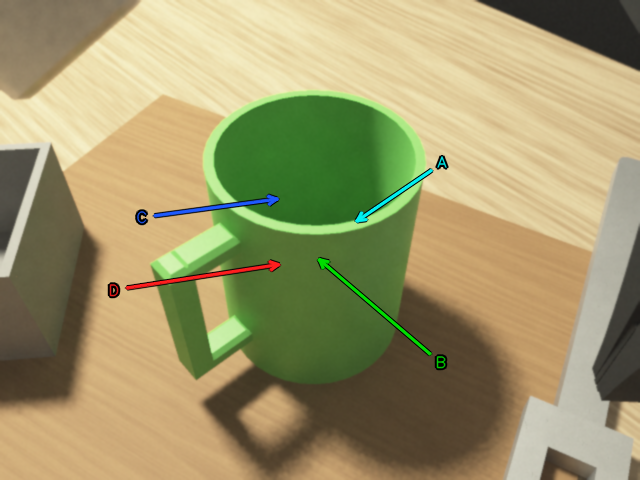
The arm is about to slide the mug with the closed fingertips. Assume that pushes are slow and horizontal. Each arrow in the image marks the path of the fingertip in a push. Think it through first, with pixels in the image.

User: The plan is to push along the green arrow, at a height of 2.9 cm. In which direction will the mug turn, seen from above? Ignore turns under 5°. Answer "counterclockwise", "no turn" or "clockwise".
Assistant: Center of mass: (302, 259)
Path: (429, 353) to (319, 259)
Looking along the push, its line passes 1.2 cm right of the center of mass.
Pushing on the right turns it counterclockwise.
Answer: counterclockwise
